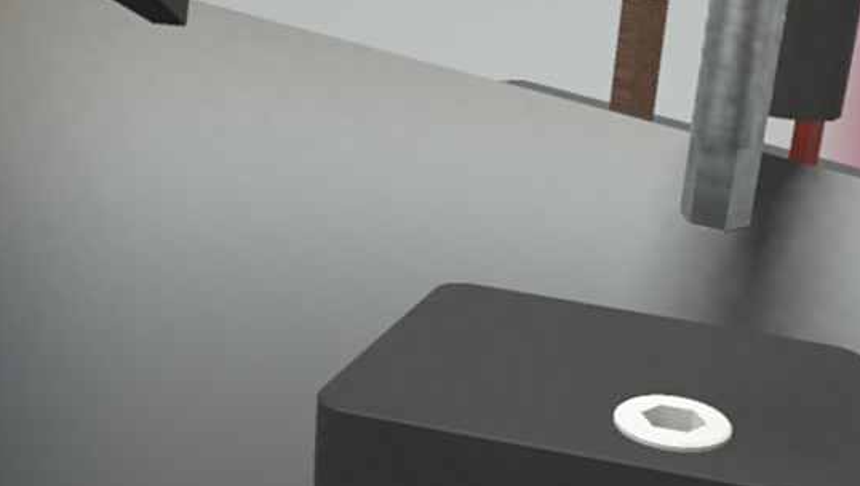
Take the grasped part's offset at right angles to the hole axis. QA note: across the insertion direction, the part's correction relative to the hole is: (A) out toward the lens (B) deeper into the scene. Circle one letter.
B
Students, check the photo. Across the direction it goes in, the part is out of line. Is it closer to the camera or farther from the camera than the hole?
Closer
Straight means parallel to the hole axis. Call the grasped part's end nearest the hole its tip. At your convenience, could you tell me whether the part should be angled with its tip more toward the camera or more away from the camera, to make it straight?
Toward
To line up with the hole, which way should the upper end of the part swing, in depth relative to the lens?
Away from the lens
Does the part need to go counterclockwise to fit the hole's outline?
Yes
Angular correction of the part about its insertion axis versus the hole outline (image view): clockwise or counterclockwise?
counterclockwise
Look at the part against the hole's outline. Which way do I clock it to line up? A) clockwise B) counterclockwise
B
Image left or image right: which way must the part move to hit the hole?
Image left
